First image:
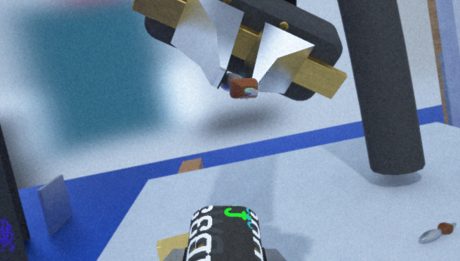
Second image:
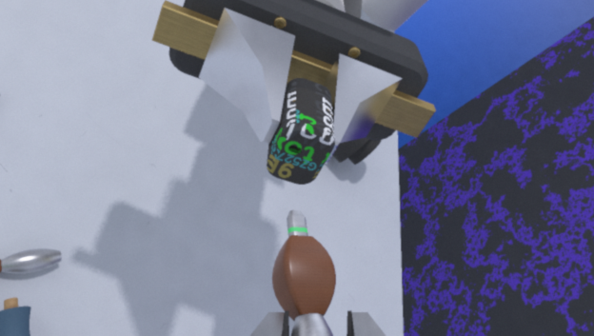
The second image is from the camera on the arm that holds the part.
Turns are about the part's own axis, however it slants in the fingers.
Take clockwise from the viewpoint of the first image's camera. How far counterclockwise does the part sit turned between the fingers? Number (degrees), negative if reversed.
24
